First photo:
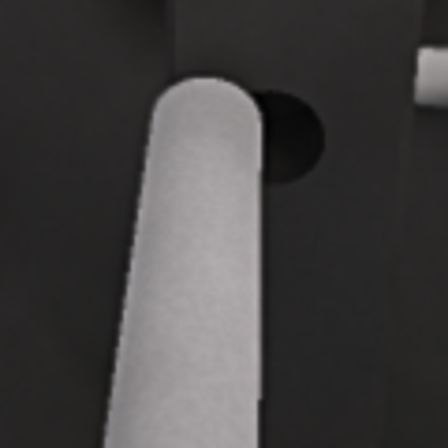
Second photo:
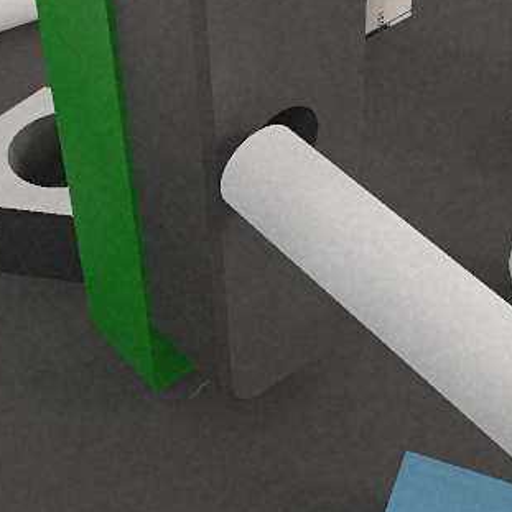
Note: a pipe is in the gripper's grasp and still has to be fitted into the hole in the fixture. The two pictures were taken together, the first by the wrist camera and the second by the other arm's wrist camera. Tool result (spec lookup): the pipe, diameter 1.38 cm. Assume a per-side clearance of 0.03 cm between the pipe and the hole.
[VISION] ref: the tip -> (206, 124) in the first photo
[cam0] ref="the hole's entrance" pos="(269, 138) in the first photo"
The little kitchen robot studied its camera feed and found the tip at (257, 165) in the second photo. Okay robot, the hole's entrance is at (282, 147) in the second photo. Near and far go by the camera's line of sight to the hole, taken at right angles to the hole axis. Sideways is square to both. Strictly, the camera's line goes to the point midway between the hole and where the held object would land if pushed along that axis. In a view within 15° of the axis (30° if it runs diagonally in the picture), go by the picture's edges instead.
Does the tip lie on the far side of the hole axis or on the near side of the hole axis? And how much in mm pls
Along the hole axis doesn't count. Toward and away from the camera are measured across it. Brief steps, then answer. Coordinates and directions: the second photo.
The second photo: tip at (257, 165), hole at (282, 147)
The first photo: tip at (206, 124), hole at (269, 138)
Let g be the gap along the axis, d the offset away from the second photo's camera, and s the offset downward in the second photo
s ≈ 4.3 mm
In the second photo it looks -1.2 mm out along the axis: 0.82 g + 0.58 d - 0.01 s = -1.2
In the first photo it looks -8.0 mm across the axis (right is positive): 0.56 d - 0.83 s = -8.0
Solving: g = 4.2 mm, d = -7.9 mm
Final answer: near side, 7.9 mm
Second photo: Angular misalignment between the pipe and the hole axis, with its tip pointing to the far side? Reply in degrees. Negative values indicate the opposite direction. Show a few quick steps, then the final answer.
If it were straight, the pipe would be seen about 54° from end-on
It's seen about 58° from end-on
Its rear end leans 58 - 54 = 4° to the far side, so its tip points to the near side
Final answer: -4
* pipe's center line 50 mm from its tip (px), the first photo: (184, 407)
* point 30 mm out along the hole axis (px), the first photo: (264, 272)
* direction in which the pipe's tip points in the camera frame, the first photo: [0.18, -0.48, 0.86]
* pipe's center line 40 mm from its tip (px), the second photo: (468, 342)
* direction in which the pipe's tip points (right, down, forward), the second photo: [-0.63, -0.50, 0.59]
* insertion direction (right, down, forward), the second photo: [-0.61, -0.47, 0.64]
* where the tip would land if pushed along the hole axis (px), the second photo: (239, 150)
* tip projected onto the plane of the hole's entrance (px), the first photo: (208, 109)
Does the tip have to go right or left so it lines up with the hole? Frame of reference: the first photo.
right
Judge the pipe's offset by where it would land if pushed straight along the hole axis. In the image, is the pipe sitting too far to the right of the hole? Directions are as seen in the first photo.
No
